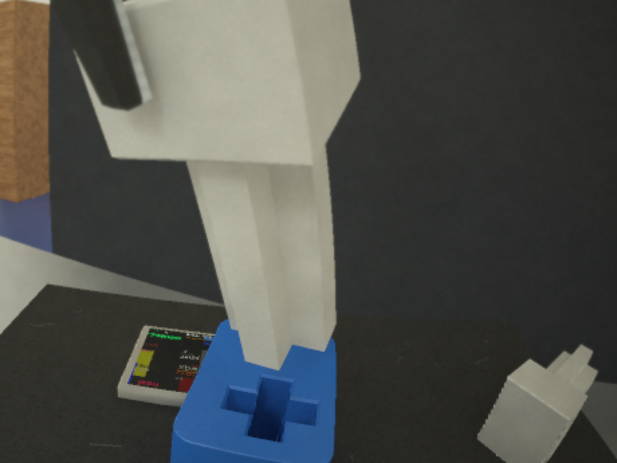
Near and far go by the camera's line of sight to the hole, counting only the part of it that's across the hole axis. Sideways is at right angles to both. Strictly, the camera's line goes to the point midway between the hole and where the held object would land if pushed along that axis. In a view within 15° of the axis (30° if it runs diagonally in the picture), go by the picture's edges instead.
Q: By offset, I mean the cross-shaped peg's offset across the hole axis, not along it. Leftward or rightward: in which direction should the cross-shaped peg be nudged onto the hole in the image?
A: Rightward
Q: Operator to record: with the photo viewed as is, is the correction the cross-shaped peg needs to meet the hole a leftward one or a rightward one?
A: Rightward
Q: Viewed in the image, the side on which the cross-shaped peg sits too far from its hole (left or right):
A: Left
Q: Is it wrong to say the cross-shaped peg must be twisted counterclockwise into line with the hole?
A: No
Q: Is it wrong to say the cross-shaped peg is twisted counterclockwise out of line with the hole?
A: Yes
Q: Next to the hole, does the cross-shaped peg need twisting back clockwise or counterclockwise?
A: counterclockwise
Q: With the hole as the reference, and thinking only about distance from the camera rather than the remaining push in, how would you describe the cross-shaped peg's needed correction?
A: Closer to the camera
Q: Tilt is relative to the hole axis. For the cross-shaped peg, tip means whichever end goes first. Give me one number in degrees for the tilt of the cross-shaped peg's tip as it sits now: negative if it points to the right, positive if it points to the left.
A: -12°
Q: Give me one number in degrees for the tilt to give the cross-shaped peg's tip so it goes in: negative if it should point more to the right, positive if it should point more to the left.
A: +12°
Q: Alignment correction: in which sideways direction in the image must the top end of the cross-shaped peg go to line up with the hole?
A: Right
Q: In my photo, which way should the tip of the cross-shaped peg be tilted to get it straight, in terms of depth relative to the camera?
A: Toward the camera
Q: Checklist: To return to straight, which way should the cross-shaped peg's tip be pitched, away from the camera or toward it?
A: The tip should be pitched 19° toward the camera.
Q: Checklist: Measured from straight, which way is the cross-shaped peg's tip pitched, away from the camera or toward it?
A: The tip is pitched 19° away from the camera.
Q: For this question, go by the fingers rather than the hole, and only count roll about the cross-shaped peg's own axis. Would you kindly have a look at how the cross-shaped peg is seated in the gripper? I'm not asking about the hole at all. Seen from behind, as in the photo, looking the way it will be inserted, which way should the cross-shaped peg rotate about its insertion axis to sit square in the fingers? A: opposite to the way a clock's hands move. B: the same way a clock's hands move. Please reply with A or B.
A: B
